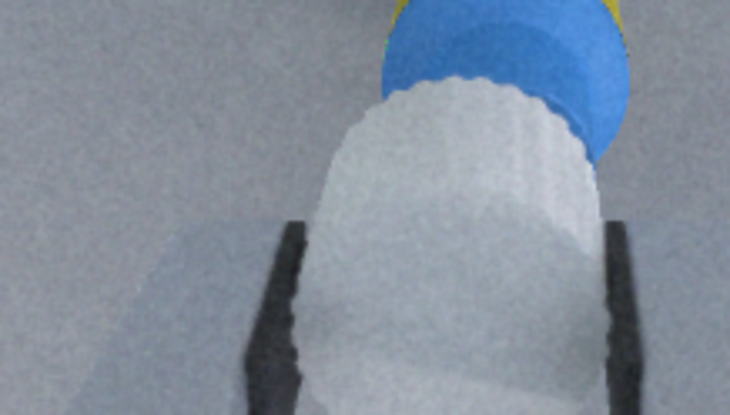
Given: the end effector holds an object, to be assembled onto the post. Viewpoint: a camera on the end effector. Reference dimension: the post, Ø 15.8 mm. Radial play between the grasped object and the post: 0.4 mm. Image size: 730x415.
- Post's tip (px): (503, 170)
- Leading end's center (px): (461, 202)
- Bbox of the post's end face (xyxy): [409, 83, 596, 254]
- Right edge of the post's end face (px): (596, 175)
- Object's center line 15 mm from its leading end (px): (452, 308)
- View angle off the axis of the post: 27°
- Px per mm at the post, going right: 11.9
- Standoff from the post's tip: 6.8 mm
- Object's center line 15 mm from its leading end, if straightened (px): (452, 308)
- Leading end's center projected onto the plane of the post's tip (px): (465, 163)

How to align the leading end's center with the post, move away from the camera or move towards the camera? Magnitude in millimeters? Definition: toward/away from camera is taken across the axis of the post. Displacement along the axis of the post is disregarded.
Away, 0.4 mm

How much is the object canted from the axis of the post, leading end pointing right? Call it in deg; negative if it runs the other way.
0

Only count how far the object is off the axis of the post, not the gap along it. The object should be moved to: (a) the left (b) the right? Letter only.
b
